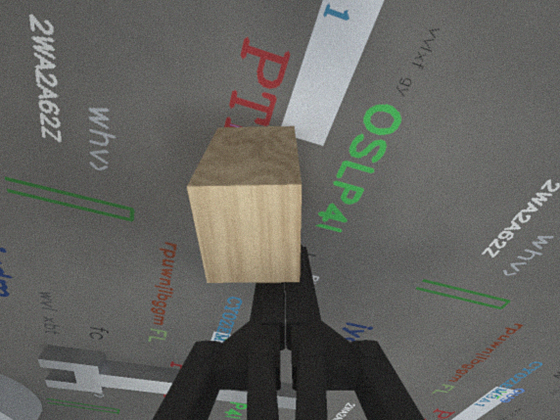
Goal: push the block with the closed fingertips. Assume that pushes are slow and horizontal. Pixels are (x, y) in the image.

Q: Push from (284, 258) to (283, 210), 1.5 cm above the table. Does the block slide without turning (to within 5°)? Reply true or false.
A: false
